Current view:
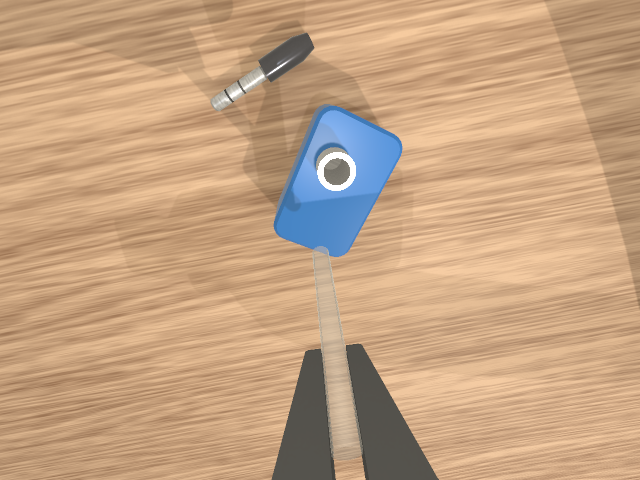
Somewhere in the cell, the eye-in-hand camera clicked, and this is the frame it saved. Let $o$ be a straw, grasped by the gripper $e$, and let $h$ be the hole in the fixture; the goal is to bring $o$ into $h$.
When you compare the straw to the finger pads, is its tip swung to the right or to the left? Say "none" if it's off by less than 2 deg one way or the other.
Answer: none
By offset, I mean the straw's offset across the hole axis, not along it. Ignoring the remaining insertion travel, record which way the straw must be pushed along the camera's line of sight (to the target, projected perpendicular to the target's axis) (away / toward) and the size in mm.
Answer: Toward, 31.0 mm
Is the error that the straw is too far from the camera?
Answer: Yes
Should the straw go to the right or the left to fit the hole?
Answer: It should go to the right.
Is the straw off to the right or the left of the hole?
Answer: It's off to the left.
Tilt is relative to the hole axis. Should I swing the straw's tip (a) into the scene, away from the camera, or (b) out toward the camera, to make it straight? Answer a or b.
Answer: a
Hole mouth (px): (336, 172)
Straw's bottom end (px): (320, 252)
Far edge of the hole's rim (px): (339, 185)
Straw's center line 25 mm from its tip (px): (325, 292)
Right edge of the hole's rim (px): (350, 168)
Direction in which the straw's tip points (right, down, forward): [-0.08, -0.55, 0.83]
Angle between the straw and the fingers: 9.9 deg
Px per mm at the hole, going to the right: 2.4
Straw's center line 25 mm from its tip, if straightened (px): (324, 285)
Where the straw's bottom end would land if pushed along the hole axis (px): (319, 244)
